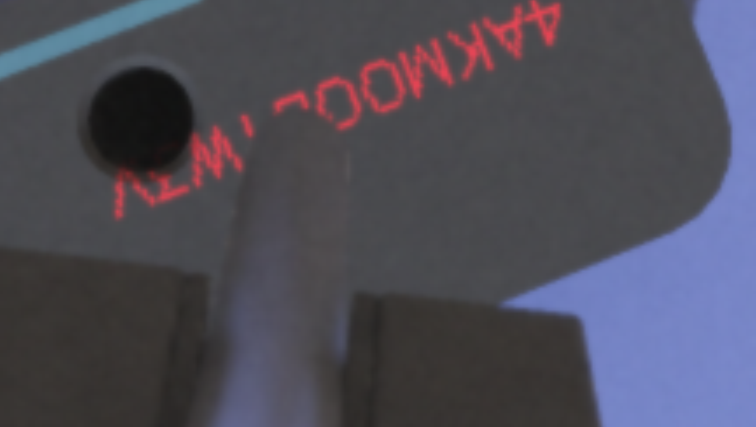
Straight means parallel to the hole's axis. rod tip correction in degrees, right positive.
-3
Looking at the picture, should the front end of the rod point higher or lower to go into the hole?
lower
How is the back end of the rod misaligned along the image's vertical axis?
Tilted down
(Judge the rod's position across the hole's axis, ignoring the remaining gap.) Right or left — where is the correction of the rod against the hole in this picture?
Left
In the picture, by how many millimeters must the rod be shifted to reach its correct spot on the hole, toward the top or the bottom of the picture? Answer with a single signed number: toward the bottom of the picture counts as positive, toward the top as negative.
-2.2 mm
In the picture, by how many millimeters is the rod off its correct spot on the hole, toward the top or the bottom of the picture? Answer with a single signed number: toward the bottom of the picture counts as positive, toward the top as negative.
+2.2 mm
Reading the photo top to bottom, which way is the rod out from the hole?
Toward the bottom
